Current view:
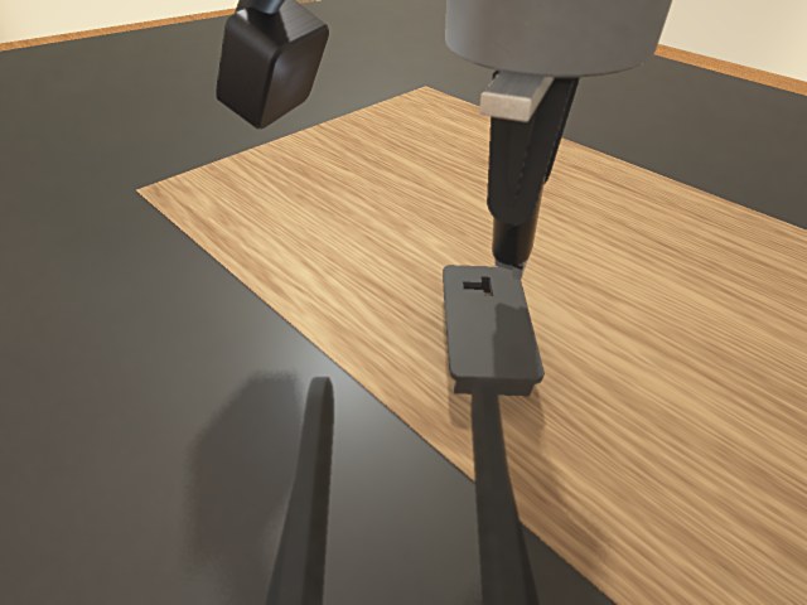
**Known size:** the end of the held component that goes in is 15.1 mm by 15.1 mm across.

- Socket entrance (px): (477,285)
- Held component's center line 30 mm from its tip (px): (514,228)
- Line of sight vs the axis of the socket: 49 deg
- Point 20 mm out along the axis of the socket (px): (483,256)
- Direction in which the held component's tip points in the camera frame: [0.14, 0.48, 0.86]
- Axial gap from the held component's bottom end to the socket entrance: 16 mm
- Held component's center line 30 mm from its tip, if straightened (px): (523,215)
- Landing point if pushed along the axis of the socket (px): (504,287)

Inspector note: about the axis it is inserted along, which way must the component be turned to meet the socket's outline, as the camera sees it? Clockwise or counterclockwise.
counterclockwise

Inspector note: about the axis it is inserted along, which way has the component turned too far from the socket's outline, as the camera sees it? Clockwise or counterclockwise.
clockwise

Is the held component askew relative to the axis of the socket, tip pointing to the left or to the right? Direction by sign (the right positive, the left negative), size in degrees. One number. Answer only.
+5

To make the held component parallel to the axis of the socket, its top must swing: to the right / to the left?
Right

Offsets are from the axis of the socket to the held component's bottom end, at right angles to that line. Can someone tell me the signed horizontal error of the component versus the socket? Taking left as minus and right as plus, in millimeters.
+14 mm

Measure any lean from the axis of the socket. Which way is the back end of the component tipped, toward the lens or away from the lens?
Toward the lens

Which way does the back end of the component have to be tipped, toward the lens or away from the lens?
Away from the lens
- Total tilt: 19 deg
